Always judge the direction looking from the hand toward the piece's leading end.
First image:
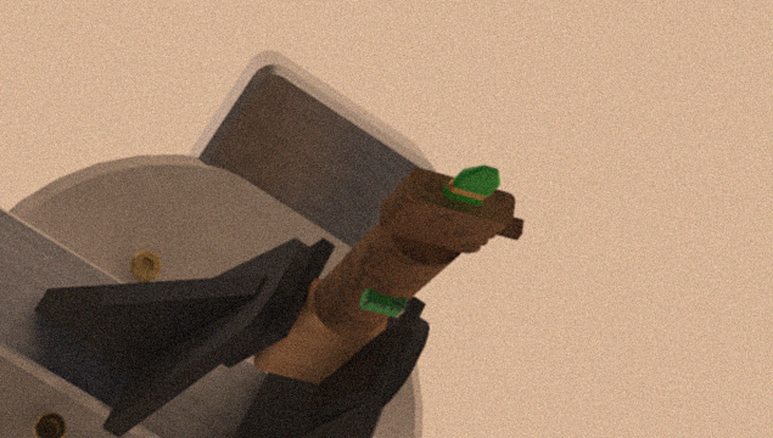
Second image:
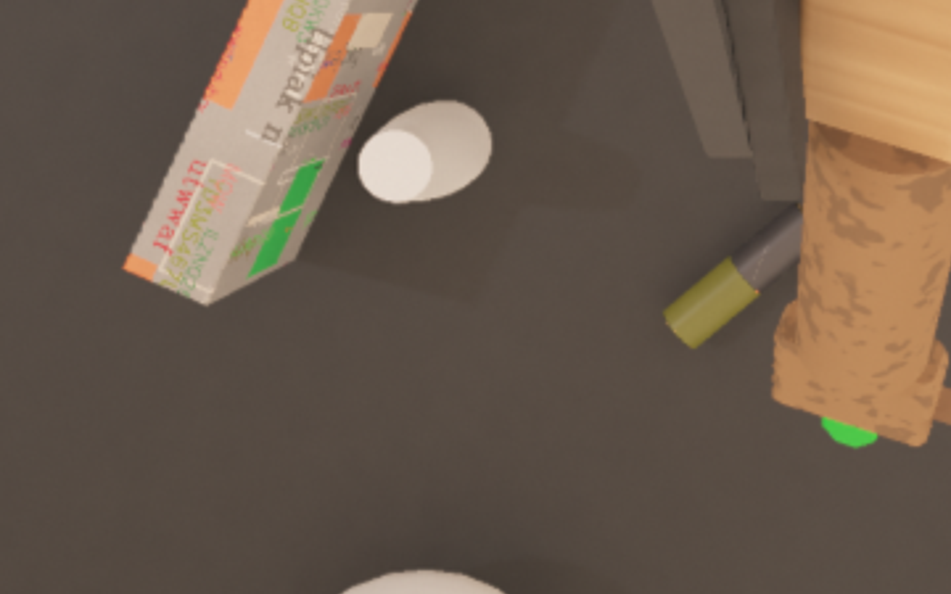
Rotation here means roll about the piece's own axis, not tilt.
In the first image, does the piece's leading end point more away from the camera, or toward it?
Toward
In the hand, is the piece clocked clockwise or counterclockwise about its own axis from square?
Clockwise
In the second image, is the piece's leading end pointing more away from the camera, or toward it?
Away
